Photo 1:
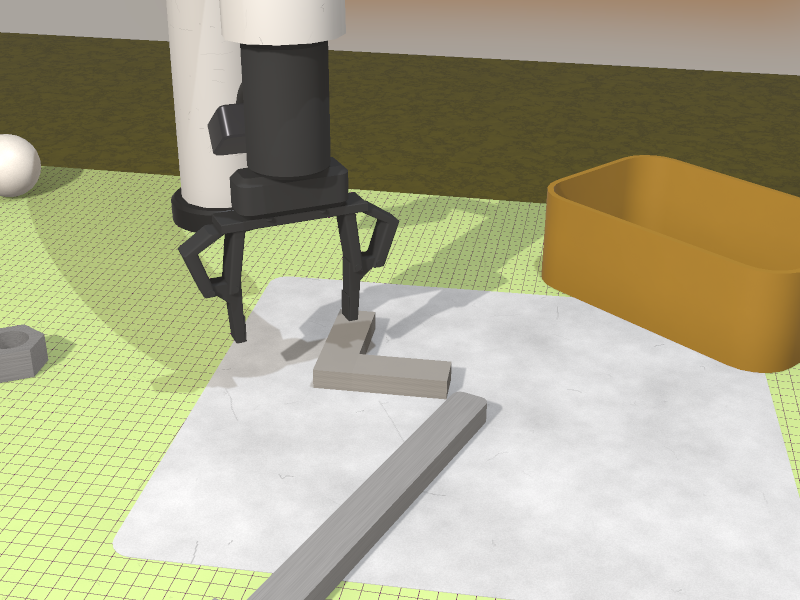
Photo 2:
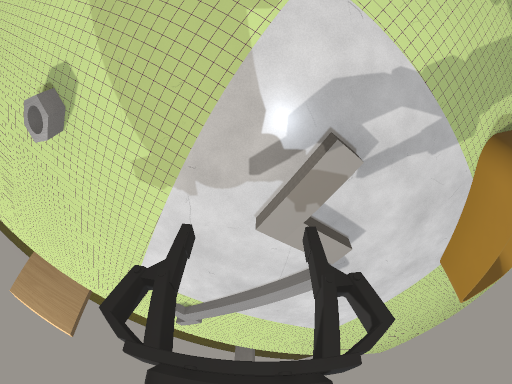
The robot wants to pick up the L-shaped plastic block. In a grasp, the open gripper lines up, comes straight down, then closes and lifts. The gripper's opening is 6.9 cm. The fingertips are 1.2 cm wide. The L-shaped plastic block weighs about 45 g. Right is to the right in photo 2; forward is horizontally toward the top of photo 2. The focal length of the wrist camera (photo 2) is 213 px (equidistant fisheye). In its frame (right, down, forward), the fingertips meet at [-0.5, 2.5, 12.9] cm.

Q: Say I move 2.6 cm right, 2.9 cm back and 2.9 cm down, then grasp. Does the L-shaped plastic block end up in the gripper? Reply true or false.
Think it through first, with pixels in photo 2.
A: Open fingertips: [240, 232] and [324, 232]
Their height above the table: 0.7 cm
Way in: a finger hits the L-shaped plastic block at [324, 242].
Answer: false

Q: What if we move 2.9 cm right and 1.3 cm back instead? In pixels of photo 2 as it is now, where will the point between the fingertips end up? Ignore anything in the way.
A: [293, 247]

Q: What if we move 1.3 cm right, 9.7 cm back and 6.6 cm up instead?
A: [264, 368]

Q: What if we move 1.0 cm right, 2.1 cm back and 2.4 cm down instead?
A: [263, 230]
